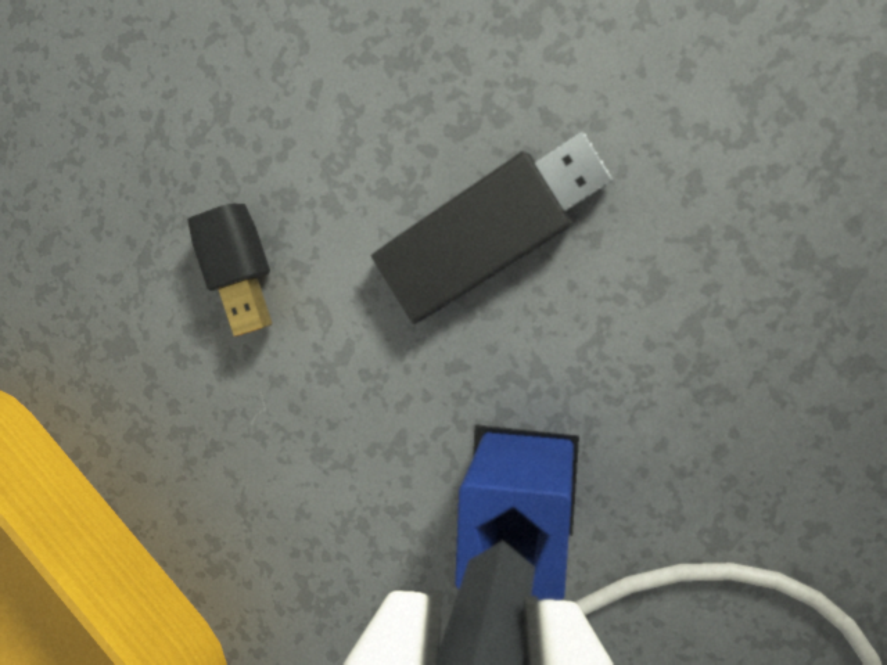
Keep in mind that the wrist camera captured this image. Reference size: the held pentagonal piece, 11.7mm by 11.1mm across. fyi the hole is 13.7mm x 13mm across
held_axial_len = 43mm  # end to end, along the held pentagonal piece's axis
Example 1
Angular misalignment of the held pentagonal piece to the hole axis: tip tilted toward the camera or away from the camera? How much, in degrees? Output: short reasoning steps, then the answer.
If it were straight, the held pentagonal piece would be seen about 27° from end-on
It's seen about 27° from end-on
Its tail end leans 27 - 27 = 0°
=> 0 deg

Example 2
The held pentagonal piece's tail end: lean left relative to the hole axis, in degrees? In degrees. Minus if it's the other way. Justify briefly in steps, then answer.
Tip at (501, 571)
20 mm back along its center line: (487, 632)
If it were straight, that would be at (487, 632)
The difference has a component of 0.1 px right
At about 6.69 px/mm, that's 0.1 / 6.69 = 0.0 mm
Its tail end leans asin(0.0 / 20) = 0° that way
=> 0

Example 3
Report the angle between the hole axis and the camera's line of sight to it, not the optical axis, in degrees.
25 deg

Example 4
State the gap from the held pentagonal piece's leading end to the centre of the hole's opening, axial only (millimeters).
10.9 mm

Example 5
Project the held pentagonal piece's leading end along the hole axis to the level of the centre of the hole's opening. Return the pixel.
(507, 545)
